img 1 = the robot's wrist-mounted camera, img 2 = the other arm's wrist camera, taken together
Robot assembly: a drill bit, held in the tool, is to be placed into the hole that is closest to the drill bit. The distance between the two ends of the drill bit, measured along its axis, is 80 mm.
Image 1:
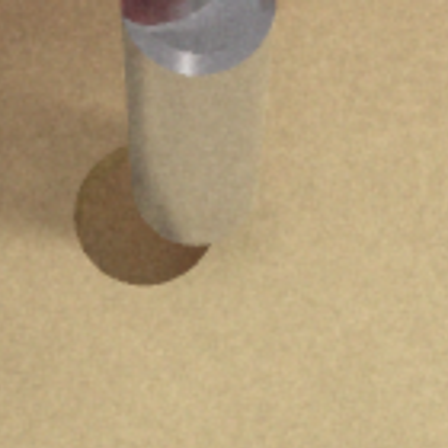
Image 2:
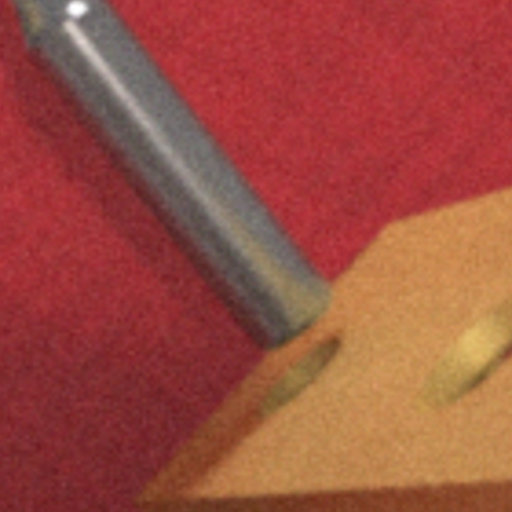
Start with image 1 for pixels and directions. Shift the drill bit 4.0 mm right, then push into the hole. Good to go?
Not yet. That move goes the wrong way. Swing the drill bit's tail end 5 degrees left, pivoting on its leading end. Shift the drill bit 4.0 mm left. Then slide it straight in.
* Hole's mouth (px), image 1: [146, 213]
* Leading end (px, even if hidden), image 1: [195, 186]
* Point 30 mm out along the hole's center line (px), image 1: [91, 64]
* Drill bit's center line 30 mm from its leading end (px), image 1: [197, 30]
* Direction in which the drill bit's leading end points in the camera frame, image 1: [0.00, 0.03, 1.00]
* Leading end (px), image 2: [301, 326]
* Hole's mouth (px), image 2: [299, 377]
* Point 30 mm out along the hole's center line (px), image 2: [72, 139]
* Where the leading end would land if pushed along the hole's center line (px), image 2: [322, 348]
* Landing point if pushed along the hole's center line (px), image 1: [199, 199]

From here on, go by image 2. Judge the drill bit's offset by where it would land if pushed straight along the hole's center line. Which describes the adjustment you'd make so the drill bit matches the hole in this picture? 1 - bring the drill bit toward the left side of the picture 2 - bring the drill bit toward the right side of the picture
1

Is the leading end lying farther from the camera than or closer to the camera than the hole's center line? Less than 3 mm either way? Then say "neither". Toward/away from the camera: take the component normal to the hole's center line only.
neither

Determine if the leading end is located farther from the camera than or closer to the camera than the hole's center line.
Farther

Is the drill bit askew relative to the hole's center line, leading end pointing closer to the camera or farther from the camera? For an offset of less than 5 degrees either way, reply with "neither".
neither

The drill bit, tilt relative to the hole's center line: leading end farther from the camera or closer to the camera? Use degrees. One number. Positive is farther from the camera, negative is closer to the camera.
-1
